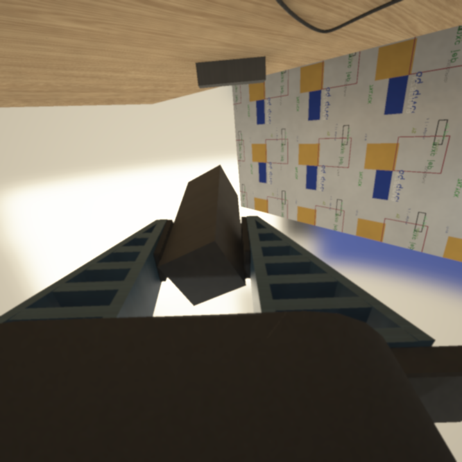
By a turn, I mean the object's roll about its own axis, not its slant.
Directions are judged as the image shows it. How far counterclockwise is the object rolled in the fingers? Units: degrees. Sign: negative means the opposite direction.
26.2
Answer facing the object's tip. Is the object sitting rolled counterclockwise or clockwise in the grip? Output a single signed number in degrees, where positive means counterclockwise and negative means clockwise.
-26.2
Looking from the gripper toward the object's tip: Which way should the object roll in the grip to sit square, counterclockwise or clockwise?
clockwise
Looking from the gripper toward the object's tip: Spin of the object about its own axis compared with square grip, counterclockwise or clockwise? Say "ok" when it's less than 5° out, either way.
counterclockwise
